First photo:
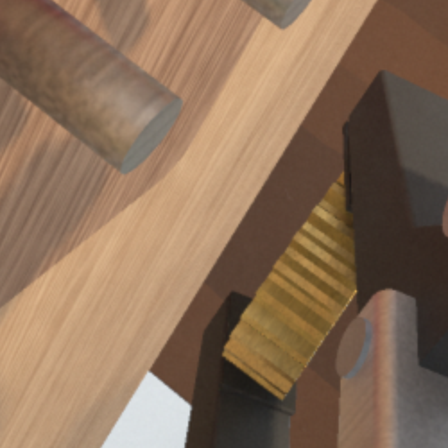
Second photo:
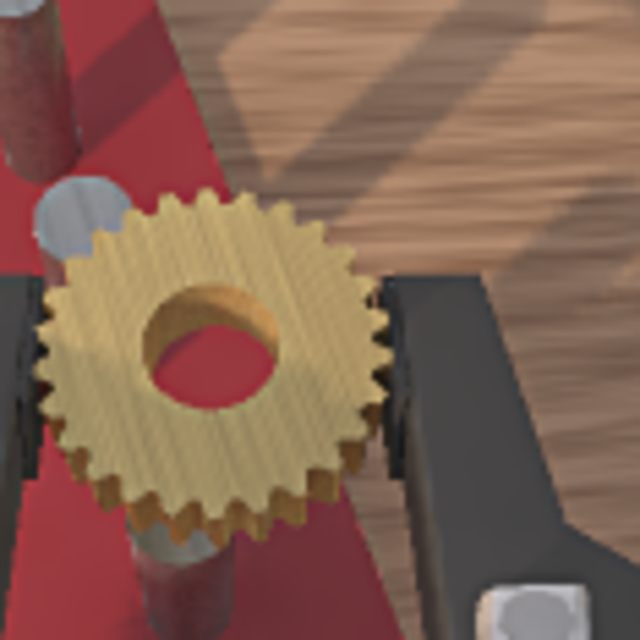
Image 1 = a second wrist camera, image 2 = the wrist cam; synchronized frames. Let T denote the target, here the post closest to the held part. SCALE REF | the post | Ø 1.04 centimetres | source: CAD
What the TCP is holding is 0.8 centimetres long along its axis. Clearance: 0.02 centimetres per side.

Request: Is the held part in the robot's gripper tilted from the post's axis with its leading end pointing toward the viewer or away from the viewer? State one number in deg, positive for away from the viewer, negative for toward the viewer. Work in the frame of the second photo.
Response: 0
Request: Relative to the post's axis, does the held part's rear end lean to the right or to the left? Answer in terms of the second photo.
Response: left
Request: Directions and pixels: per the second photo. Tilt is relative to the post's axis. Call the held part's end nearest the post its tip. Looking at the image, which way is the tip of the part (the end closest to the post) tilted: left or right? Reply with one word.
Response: right
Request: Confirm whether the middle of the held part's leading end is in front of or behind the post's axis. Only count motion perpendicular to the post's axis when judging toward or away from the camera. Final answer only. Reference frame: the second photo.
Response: behind
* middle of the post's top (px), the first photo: (152, 136)
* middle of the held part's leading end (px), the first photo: (297, 249)
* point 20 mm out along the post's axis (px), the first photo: (295, 247)
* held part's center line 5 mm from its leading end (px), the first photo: (333, 275)
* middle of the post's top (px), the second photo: (180, 511)
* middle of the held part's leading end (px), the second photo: (215, 385)
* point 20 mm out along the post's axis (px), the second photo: (173, 437)
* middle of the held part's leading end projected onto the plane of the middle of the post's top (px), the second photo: (216, 465)
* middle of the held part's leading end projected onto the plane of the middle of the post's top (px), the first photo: (160, 143)
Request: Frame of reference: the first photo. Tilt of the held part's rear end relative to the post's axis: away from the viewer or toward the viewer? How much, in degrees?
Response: 1° toward
